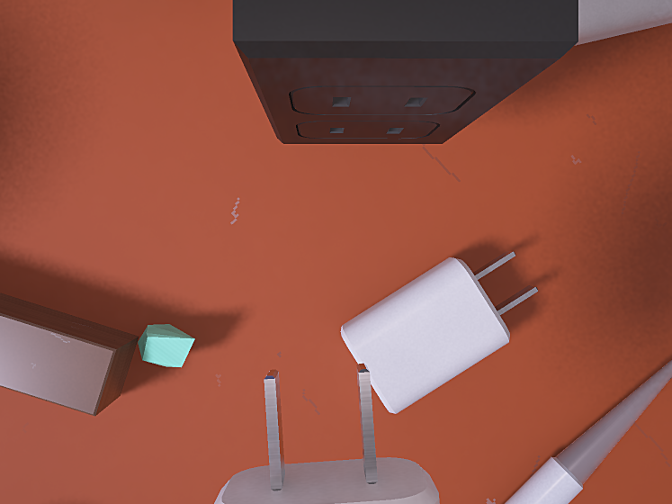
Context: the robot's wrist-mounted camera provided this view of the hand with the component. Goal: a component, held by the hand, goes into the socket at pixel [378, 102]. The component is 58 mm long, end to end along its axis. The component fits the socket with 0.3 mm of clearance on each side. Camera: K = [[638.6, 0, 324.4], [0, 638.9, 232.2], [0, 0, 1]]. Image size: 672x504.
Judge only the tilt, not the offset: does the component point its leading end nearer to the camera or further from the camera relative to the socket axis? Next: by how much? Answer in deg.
further, 4°
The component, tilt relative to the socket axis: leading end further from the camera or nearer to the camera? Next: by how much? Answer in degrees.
further, 4°
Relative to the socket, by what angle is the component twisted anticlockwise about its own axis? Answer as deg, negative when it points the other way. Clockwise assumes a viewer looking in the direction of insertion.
0
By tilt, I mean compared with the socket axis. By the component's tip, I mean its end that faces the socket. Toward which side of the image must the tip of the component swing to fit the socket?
Right
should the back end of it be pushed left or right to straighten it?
left
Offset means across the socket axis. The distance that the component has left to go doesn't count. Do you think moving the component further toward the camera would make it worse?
Yes
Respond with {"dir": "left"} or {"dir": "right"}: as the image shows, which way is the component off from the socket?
{"dir": "left"}
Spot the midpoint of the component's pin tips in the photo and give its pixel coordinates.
(317, 369)
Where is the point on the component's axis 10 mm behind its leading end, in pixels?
(322, 442)
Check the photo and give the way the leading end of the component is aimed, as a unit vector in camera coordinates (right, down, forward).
[-0.07, -1.00, 0.06]
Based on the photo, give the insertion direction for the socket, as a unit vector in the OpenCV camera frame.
[0.00, -1.00, 0.00]
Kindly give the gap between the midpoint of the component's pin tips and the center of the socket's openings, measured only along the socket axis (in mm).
41 mm
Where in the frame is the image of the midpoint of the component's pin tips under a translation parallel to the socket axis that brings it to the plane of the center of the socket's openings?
(317, 72)
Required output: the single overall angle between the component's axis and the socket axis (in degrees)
5°
